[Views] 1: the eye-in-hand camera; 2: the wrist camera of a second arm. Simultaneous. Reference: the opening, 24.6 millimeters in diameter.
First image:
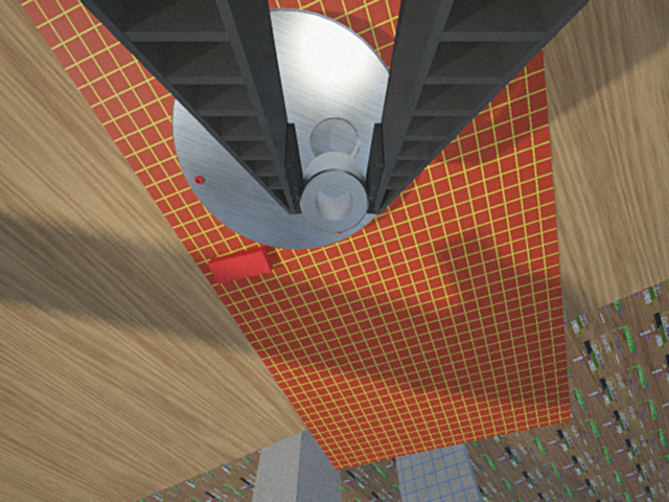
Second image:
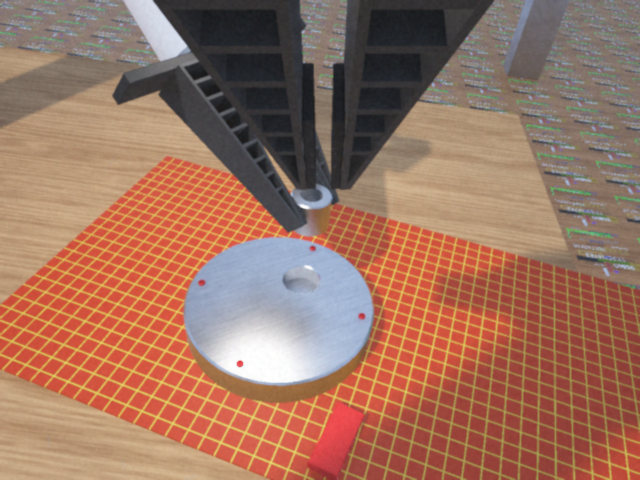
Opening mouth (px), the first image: [334, 144]
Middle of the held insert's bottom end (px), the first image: [334, 181]
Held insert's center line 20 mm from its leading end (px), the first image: [334, 201]
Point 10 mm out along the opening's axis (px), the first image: [334, 149]
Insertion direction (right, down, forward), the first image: [0.00, -0.50, 0.87]
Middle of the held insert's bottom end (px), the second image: [309, 223]
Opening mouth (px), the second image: [301, 279]
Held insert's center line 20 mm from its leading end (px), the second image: [311, 197]
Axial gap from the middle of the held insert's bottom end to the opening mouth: 51.3 mm
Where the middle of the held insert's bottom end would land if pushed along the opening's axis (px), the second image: [304, 280]
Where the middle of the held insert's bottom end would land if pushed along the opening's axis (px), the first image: [334, 149]

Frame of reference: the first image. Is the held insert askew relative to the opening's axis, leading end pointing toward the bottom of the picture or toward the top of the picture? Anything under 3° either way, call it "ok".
ok

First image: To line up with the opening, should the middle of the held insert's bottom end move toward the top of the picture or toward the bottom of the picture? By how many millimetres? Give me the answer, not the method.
Up, 2.5 mm

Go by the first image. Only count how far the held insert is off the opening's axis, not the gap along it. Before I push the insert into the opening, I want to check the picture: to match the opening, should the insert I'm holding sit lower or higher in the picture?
higher

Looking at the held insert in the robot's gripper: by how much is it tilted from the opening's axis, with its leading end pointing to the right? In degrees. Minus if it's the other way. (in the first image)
0.1

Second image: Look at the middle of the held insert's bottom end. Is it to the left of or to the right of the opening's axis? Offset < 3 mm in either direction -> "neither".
neither
